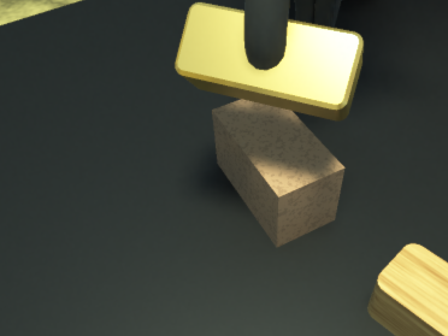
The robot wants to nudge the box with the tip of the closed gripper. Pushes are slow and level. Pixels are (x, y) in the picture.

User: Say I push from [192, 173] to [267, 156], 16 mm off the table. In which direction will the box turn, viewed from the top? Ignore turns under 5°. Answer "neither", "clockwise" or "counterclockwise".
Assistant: clockwise
